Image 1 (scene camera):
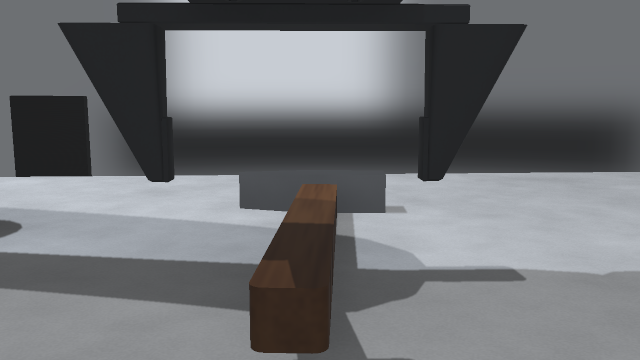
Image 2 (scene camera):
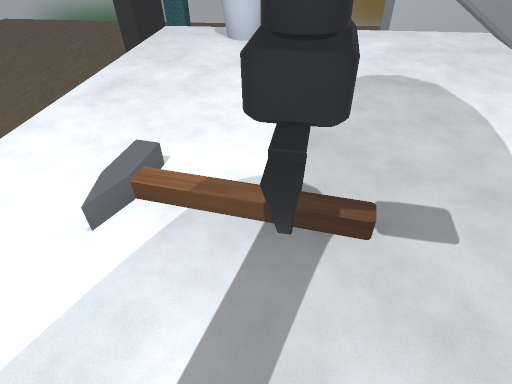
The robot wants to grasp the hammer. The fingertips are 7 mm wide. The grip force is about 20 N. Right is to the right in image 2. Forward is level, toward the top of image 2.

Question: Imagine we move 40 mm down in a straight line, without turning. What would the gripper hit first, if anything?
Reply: The table
